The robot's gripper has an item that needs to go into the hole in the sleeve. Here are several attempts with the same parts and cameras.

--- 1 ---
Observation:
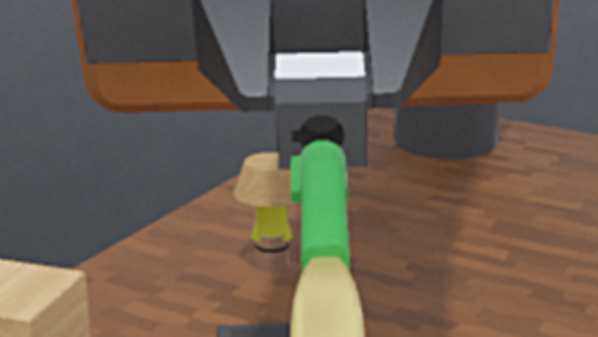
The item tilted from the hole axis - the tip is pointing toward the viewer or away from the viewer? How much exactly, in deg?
0°

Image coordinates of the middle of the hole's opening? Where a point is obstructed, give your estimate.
(321, 135)

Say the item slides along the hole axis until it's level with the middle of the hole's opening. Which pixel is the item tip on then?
(321, 135)

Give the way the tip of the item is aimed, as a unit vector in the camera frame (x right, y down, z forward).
[-0.04, -0.53, 0.85]

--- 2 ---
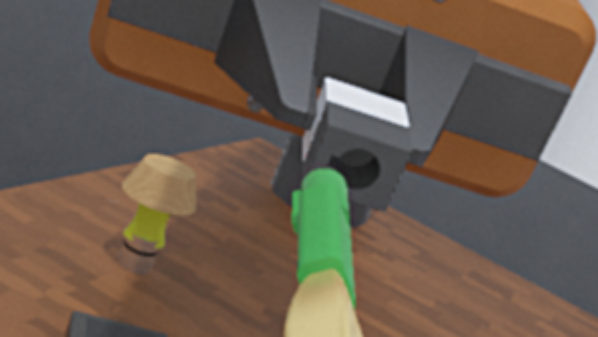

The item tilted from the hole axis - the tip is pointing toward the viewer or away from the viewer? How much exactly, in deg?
3° away

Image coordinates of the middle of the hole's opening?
(357, 169)

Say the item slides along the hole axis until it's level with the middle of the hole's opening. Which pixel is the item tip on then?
(323, 169)

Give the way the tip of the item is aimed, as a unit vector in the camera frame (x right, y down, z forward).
[-0.04, -0.46, 0.89]

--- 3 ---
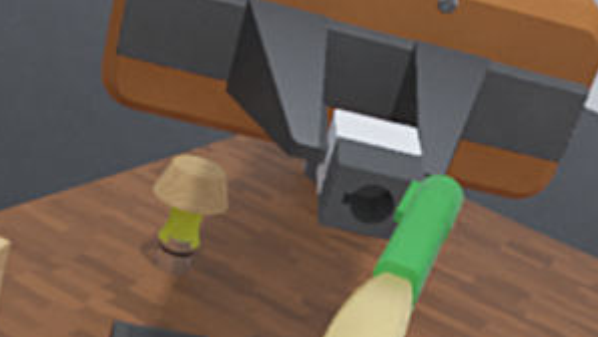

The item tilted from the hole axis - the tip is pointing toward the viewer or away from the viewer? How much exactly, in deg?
8° away

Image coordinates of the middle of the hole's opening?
(371, 204)

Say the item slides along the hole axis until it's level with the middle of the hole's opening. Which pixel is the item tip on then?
(436, 175)

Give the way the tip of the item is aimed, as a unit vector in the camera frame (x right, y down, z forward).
[0.27, -0.44, 0.86]

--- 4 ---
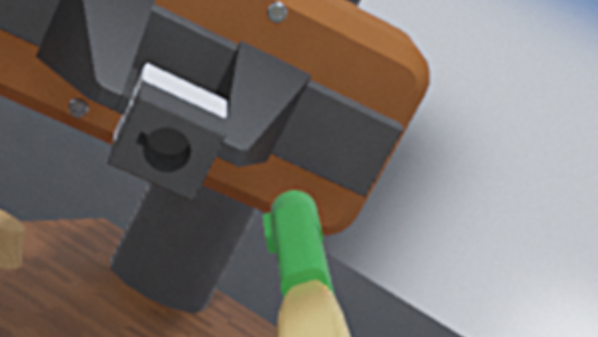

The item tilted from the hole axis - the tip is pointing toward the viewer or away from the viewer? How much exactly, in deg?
0°

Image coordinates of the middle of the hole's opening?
(167, 150)

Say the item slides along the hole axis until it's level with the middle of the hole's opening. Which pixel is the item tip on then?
(292, 203)

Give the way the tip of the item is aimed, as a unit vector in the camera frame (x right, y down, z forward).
[-0.12, -0.40, 0.91]
